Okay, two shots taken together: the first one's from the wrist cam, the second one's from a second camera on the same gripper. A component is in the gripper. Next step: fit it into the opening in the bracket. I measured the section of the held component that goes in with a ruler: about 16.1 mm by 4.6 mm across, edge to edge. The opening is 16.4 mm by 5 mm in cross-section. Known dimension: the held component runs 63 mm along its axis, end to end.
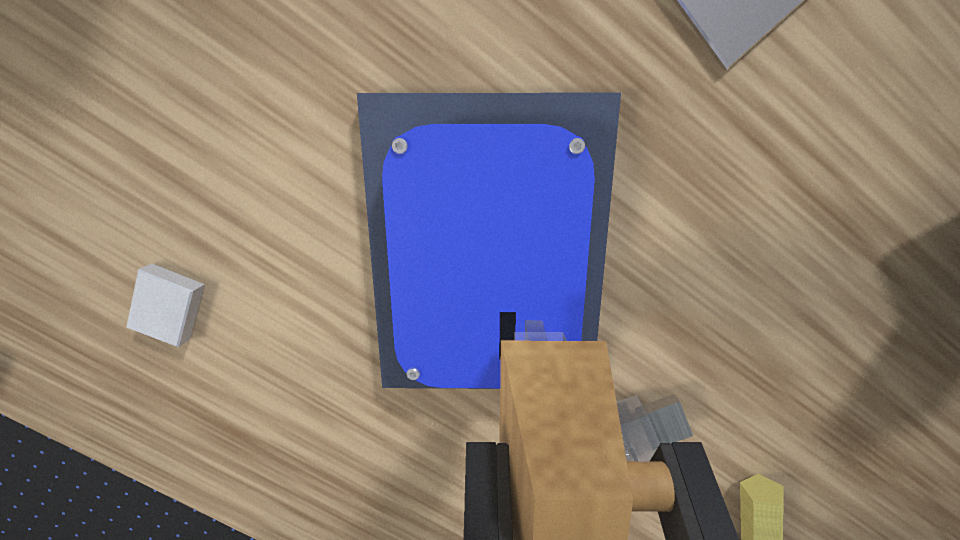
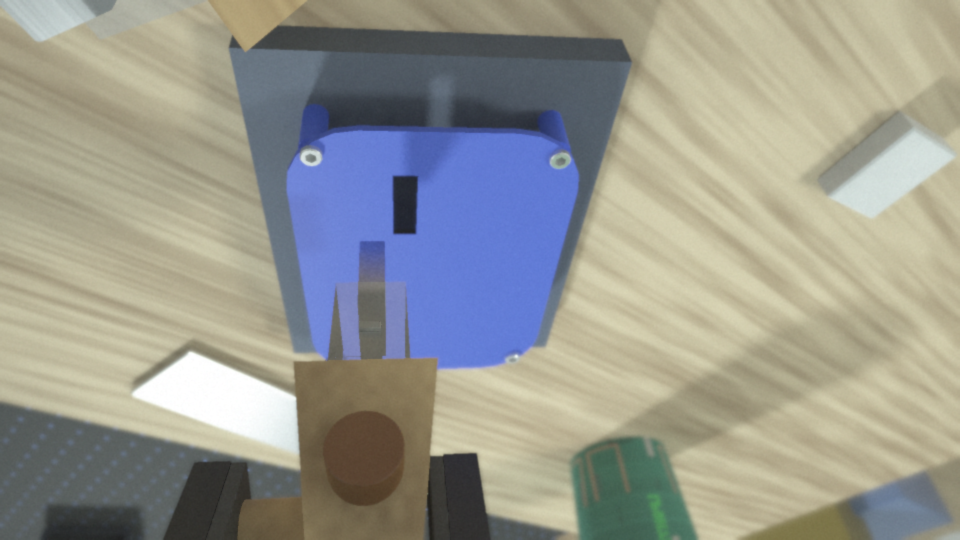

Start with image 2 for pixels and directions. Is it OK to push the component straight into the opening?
Not yet. Move the component 6.3 mm right and 4.0 mm towards the camera. Then push it straight in.
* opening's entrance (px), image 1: [507, 336]
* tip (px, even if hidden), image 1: [532, 345]
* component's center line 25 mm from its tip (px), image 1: [543, 400]
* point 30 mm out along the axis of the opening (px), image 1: [512, 393]
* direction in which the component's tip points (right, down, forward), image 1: [0.01, -0.32, 0.95]
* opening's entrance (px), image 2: [405, 206]
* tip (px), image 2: [373, 268]
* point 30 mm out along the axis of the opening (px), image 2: [408, 326]
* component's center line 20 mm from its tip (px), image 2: [372, 355]
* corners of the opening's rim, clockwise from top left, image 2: [392, 175], [418, 175], [416, 234], [392, 234]
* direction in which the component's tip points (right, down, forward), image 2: [-0.09, -0.76, 0.65]
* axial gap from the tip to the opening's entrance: 13.1 mm
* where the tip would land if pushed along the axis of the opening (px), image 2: [374, 220]
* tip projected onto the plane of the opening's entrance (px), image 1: [528, 324]
